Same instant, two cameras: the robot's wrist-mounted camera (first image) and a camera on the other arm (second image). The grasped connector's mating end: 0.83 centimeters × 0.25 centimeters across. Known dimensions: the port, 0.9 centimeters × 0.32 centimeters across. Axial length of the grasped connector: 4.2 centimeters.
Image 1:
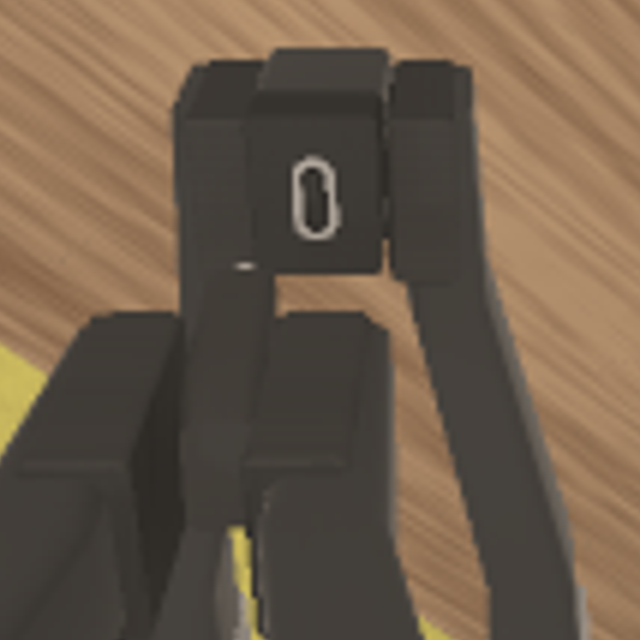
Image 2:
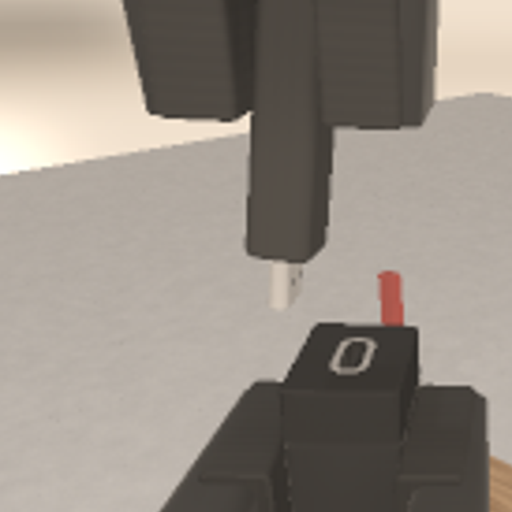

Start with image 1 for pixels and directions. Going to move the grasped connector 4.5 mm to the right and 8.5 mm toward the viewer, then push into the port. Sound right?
Not yet. Swing the grasped connector's tail end 4° to the left and 9° away from the viewer, pivoting on its leading end. Then make that move, and guide it straight in.
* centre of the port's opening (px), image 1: (314, 199)
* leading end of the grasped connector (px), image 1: (247, 295)
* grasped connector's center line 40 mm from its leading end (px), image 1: (222, 468)
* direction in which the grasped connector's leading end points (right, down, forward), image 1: [-0.19, -0.32, 0.93]
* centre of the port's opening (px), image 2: (353, 355)
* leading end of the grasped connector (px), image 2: (284, 301)
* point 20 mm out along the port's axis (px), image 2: (344, 222)
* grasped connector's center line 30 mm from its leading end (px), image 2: (298, 65)
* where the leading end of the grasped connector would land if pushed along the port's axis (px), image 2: (292, 376)
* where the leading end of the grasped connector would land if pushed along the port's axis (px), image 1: (261, 248)
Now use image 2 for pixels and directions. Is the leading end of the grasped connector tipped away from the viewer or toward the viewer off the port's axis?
toward
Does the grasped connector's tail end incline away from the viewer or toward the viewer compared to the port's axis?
away
